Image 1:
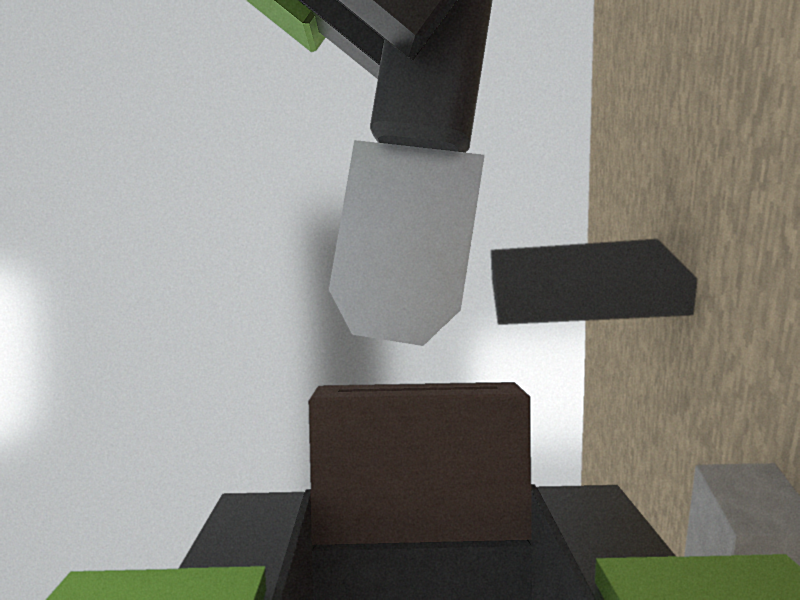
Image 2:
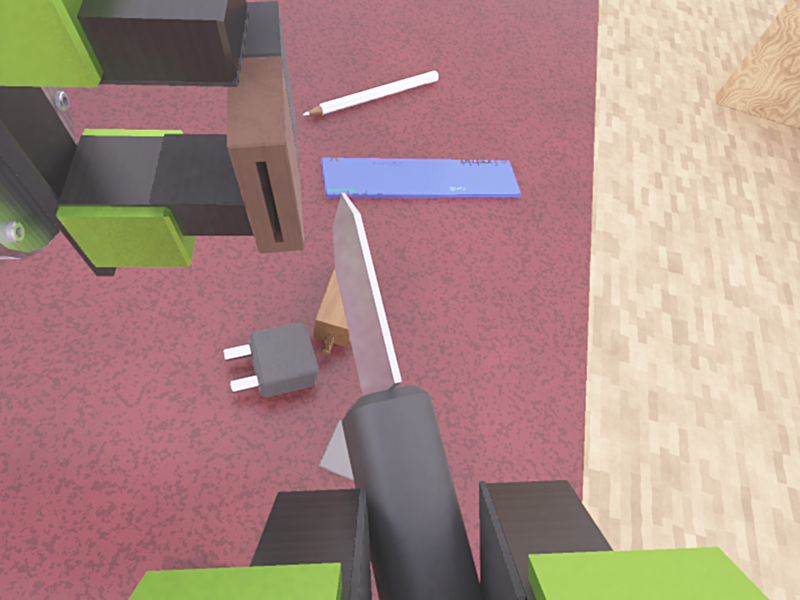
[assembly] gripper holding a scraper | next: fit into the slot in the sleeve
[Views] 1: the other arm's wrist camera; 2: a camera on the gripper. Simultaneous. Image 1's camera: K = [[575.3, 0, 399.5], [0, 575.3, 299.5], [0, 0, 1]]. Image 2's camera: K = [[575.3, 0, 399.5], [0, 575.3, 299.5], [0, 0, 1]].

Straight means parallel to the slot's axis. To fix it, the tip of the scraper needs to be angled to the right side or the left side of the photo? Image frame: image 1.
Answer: It needs to be angled to the right side.

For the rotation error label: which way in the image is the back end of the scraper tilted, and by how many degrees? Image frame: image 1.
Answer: Right, 10°

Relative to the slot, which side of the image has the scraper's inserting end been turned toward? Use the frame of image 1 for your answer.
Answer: Left

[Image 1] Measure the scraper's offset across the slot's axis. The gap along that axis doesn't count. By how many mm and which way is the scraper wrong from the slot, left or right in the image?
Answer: 5 mm left

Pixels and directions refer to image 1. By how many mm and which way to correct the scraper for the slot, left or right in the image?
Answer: 5 mm right

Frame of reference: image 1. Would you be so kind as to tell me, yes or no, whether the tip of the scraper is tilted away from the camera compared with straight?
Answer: No

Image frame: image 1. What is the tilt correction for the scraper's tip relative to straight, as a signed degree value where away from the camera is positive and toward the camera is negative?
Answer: +7°

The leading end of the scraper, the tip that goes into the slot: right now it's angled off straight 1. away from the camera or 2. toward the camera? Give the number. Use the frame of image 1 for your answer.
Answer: 2

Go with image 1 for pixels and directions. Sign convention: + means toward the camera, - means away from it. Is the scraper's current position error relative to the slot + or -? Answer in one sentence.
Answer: The error is -.
